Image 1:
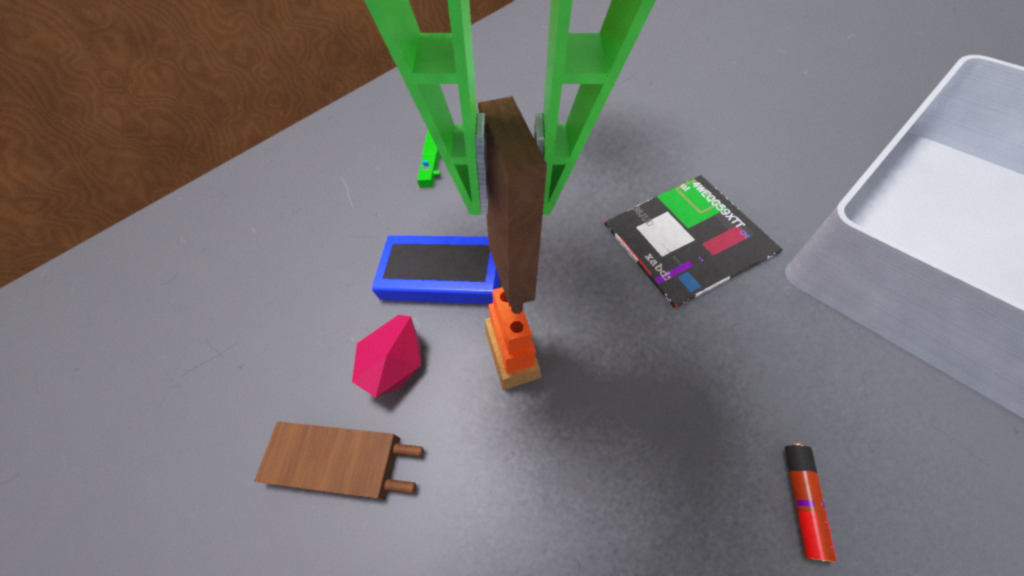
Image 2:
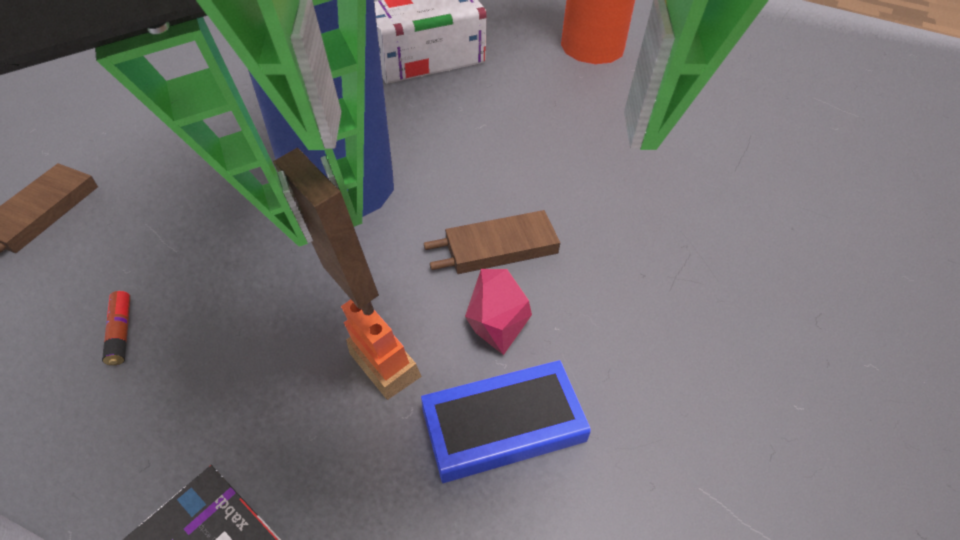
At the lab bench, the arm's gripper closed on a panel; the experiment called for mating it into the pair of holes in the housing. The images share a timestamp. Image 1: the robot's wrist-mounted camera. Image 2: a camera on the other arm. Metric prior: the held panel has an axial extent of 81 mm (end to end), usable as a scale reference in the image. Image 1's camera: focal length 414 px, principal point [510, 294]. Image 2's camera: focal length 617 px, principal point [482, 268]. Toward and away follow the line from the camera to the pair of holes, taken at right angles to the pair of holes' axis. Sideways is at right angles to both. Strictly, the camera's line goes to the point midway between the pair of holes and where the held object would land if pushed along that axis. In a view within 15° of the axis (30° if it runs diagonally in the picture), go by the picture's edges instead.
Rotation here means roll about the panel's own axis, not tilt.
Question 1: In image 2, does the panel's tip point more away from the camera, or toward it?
Away
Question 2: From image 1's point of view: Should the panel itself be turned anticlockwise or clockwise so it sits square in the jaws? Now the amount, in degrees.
Clockwise, 16.7°
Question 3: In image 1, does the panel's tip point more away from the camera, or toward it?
Away
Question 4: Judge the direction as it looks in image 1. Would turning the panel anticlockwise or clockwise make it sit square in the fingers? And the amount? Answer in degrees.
Clockwise, 16.7°
